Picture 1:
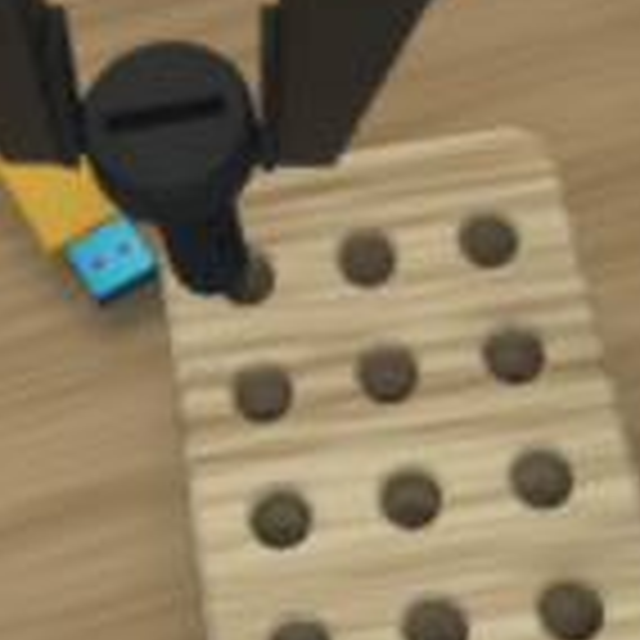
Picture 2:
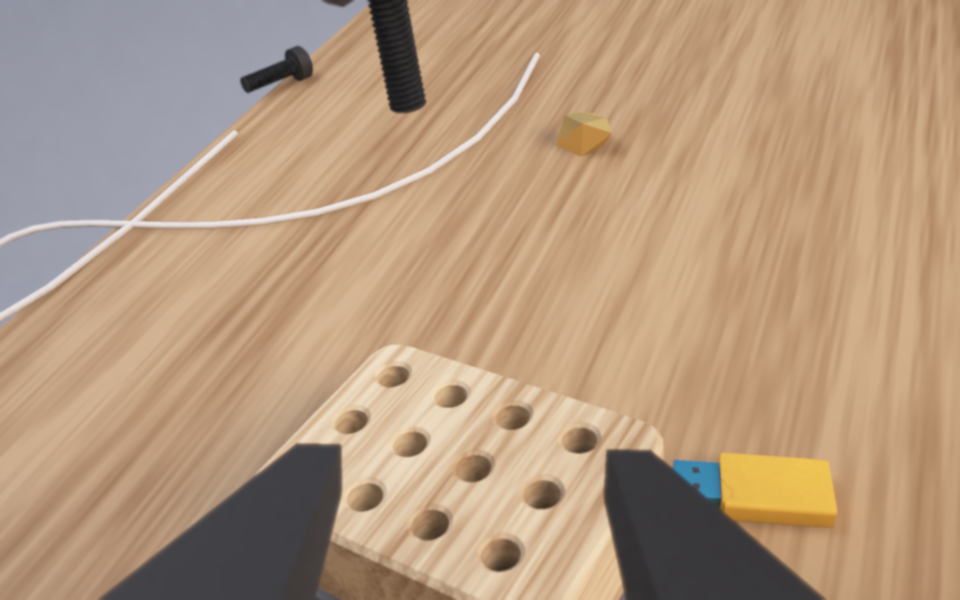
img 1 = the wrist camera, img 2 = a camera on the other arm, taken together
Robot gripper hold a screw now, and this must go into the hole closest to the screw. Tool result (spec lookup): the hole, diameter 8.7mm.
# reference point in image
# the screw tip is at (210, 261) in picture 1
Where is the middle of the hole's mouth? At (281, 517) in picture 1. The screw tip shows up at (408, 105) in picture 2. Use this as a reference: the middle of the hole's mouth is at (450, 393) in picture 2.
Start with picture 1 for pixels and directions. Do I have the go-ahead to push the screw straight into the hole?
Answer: No. Move the screw 1.4 mm right and 2.7 mm to the near side. Then slide it straight in.
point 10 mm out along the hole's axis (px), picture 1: (276, 496)
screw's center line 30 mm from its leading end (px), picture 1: (168, 126)
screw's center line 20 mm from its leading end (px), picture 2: (389, 10)
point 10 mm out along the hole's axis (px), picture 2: (444, 364)
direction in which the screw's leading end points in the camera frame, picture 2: [0.14, 0.81, 0.57]
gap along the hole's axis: 81.2 mm
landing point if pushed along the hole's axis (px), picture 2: (462, 392)
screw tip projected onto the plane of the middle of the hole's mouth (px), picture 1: (267, 501)
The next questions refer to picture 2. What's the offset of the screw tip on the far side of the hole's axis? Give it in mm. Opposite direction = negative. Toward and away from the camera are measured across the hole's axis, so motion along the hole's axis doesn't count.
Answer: -0.5
